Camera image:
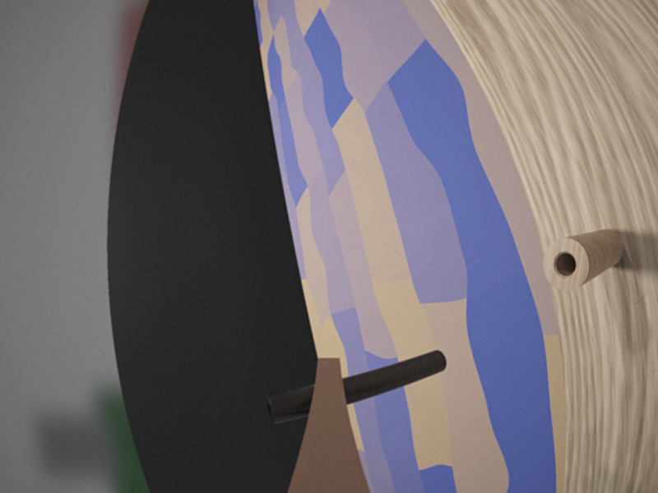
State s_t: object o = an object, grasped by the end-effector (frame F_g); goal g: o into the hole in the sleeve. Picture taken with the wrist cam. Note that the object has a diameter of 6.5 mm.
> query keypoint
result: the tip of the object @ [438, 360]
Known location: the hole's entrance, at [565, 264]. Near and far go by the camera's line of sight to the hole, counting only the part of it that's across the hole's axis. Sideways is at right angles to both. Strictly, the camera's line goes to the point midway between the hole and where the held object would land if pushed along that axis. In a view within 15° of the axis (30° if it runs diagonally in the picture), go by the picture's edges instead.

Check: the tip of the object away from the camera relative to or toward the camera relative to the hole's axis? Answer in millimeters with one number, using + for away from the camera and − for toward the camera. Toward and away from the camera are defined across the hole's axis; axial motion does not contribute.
+29.5
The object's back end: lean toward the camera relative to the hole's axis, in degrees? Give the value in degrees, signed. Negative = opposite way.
+1
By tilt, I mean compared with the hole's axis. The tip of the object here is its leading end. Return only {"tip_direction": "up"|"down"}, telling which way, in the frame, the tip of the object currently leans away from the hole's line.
{"tip_direction": "down"}
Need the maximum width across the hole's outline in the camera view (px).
24 px
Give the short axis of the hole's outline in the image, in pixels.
20 px
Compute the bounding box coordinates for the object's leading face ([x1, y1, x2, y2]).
[430, 349, 446, 371]
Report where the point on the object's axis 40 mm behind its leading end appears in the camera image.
[301, 402]
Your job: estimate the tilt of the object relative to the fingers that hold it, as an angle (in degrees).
64°
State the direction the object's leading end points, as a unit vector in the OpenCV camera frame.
[0.90, -0.05, 0.44]
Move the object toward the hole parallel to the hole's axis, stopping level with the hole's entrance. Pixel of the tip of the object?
[508, 328]
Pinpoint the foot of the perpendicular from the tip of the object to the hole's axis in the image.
[504, 286]
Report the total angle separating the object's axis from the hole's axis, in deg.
2°
